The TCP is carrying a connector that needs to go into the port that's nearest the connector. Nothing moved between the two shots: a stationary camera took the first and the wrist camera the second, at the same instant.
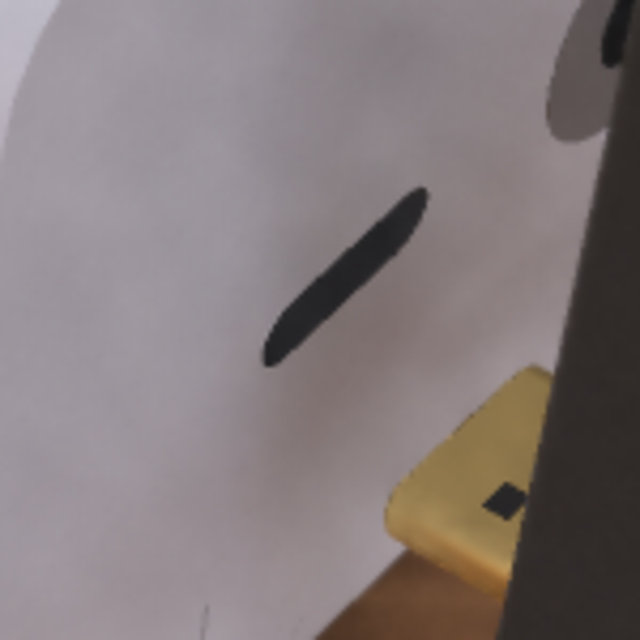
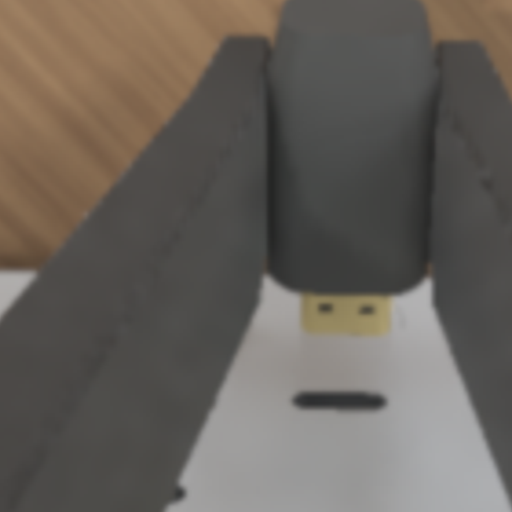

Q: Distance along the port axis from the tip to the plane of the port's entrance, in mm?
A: 5 mm
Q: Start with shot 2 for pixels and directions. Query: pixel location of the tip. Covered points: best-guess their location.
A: [345, 328]
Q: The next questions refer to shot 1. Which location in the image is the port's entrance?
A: [345, 276]
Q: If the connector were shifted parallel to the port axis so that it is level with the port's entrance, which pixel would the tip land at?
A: [325, 358]
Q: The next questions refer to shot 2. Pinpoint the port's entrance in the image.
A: [339, 401]
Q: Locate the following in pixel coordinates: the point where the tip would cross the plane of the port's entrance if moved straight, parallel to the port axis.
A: [345, 377]
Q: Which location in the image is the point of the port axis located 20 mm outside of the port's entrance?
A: [340, 210]
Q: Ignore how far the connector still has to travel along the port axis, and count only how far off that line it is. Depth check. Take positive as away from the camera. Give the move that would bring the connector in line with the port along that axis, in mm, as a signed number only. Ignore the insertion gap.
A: -4
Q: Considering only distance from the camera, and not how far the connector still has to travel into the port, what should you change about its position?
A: Move it closer to the camera
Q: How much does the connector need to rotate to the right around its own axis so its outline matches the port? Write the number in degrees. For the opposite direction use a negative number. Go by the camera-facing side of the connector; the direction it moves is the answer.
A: -0.8
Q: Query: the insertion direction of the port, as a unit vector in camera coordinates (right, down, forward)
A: [0.00, 0.88, 0.48]
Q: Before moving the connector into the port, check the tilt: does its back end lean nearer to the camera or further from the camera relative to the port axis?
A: Nearer
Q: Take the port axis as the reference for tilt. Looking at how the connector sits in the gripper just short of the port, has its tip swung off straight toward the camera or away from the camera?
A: Its tip has swung 7.3° away from the camera.
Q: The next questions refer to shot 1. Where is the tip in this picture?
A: [458, 446]
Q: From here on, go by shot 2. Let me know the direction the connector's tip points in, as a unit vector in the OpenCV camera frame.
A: [-0.02, 0.81, 0.59]
